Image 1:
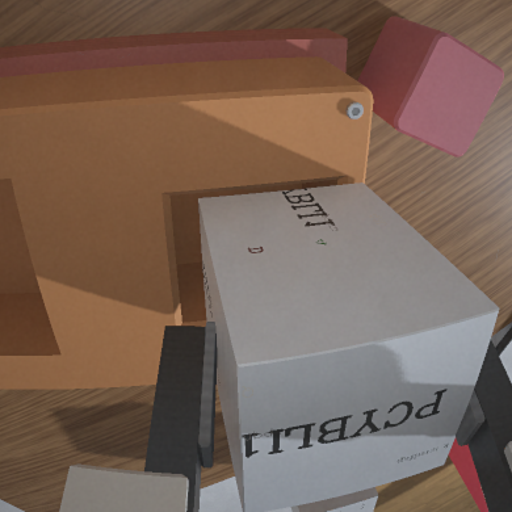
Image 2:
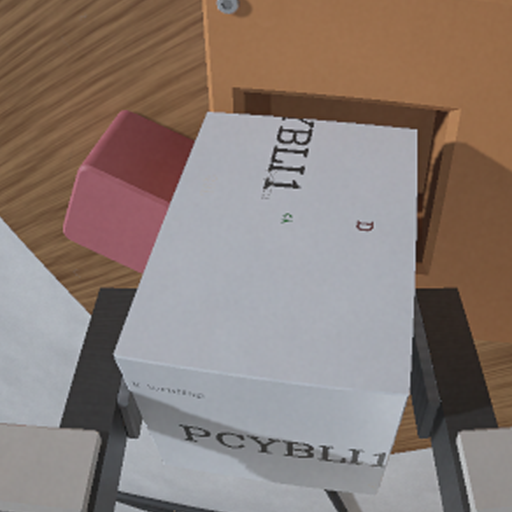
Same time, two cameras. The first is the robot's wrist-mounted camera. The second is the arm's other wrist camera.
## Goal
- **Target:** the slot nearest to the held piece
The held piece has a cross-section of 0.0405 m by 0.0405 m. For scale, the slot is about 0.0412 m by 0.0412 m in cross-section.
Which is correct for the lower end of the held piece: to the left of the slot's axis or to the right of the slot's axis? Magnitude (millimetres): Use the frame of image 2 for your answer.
6 mm left
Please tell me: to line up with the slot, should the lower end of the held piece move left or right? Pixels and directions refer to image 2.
Right
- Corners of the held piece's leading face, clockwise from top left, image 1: (198, 197), (362, 182), (350, 314), (207, 334)
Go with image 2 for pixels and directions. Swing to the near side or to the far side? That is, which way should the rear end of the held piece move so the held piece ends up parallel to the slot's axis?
Near side
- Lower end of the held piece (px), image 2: (310, 194)
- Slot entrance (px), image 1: (257, 261)
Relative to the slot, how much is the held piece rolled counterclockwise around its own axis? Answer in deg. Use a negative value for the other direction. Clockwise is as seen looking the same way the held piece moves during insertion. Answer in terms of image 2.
0
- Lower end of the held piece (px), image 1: (282, 263)
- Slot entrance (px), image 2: (339, 188)
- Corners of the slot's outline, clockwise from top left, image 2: (241, 96), (450, 116), (422, 268), (249, 248)
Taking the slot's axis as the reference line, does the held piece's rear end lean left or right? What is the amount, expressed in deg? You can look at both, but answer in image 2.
2 degrees right
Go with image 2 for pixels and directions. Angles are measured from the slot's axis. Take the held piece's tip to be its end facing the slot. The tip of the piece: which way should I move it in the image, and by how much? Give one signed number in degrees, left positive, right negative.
-2°
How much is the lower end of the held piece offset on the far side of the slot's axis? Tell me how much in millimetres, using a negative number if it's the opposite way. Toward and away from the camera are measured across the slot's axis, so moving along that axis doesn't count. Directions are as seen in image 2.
+1
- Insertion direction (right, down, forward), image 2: [0.18, -0.64, 0.75]
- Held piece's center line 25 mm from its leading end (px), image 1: (311, 322)
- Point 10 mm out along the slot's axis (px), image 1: (266, 285)
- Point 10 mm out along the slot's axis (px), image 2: (334, 218)
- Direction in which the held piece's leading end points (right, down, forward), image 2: [0.16, -0.73, 0.67]
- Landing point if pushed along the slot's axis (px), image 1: (280, 257)
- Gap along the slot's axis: 3 mm
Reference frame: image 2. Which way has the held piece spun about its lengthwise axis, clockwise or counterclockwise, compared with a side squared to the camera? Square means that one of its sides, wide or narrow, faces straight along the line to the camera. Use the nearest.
Counterclockwise
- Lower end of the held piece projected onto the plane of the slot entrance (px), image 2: (312, 187)
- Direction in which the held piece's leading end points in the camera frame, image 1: [-0.16, -0.26, 0.95]
